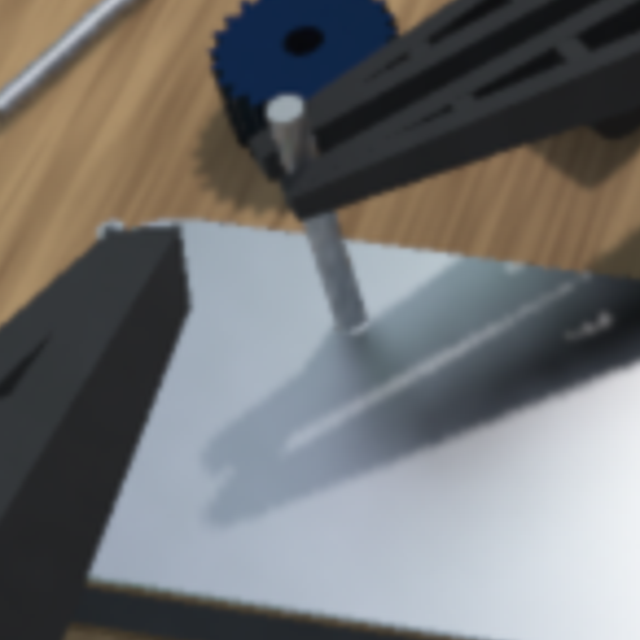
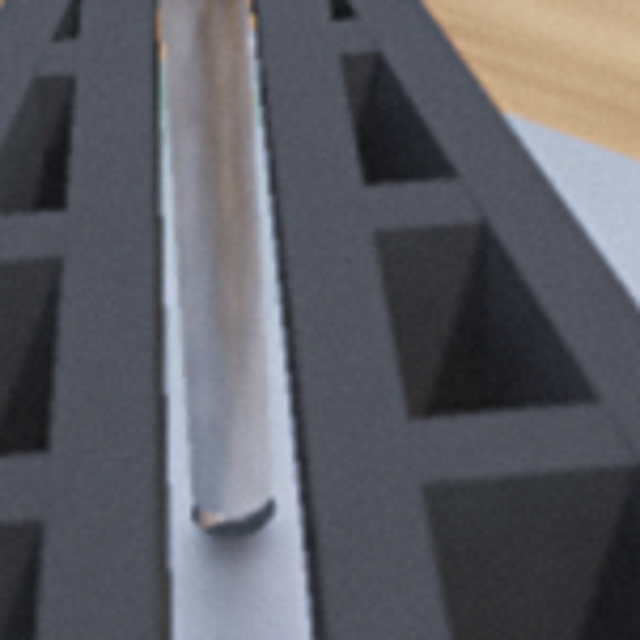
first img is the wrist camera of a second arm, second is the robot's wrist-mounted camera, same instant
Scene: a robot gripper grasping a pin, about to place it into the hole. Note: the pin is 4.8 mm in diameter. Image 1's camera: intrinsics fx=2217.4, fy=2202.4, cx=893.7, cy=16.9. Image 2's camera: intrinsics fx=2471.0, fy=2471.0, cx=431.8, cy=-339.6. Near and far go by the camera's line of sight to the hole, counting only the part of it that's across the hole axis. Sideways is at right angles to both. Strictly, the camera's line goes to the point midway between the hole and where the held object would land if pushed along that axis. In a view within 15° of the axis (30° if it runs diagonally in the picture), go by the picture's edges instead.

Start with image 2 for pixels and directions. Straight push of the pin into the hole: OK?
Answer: Yes. It's lined up and straight, so push it straight in.
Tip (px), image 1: (350, 316)
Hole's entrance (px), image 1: (351, 322)
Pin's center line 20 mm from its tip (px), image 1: (324, 234)
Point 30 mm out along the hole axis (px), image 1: (312, 196)
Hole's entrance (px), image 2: (233, 509)
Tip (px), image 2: (232, 490)
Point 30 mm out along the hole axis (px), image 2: (205, 42)
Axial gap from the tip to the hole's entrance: 1 mm
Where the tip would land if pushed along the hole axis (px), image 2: (233, 510)
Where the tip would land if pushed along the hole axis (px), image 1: (352, 322)
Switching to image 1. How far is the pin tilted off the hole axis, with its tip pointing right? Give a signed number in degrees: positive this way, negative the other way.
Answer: 0.0
